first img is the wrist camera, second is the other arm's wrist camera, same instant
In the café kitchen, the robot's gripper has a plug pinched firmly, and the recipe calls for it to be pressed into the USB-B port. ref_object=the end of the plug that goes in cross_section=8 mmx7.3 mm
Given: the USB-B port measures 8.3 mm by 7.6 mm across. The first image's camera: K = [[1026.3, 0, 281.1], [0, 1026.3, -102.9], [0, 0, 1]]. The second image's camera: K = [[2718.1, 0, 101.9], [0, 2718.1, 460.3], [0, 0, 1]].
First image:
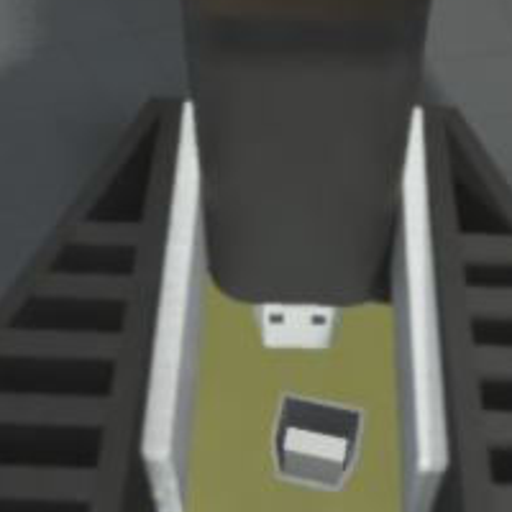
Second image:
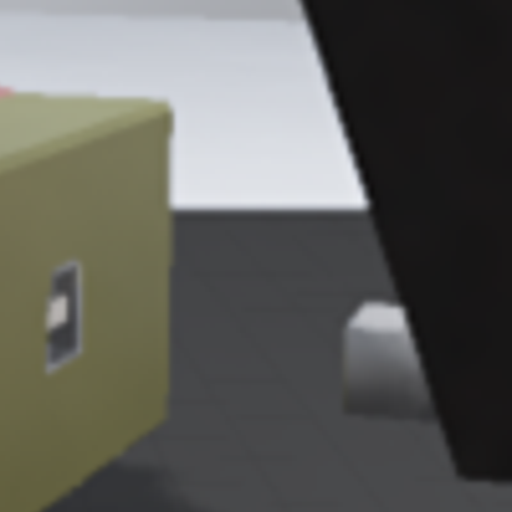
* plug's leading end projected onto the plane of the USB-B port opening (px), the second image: [69, 334]
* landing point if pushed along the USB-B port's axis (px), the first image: [305, 418]

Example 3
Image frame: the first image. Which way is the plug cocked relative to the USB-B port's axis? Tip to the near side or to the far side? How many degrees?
far side, 0.8°
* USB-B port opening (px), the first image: [315, 441]
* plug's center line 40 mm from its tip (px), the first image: [304, 22]

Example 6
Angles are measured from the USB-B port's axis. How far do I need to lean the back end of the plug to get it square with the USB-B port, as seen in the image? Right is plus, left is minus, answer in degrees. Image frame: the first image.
-2.6°
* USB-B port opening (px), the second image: [64, 314]
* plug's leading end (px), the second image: [354, 356]
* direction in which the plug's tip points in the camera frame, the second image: [-0.94, -0.09, 0.33]
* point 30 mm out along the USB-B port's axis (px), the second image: [407, 338]
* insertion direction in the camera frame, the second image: [-0.95, -0.08, 0.29]
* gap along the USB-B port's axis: 25 mm
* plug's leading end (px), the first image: [297, 308]

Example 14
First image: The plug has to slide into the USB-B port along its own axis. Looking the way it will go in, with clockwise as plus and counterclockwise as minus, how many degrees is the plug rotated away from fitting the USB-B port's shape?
-10.7°
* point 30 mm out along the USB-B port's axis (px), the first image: [307, 308]

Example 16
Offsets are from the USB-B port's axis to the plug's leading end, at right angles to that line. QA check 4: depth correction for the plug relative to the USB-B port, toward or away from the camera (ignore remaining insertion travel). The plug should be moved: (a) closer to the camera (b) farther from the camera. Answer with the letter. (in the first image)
a

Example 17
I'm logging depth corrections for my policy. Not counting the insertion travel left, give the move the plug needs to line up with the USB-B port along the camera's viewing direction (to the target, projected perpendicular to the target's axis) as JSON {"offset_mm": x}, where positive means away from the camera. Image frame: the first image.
{"offset_mm": -2}

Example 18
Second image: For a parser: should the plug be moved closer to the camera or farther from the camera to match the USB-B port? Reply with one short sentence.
It should be moved closer to the camera.

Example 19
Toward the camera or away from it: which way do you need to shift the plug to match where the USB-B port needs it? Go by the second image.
Toward

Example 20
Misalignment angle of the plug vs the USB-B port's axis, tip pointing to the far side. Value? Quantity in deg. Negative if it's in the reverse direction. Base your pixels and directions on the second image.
2.7
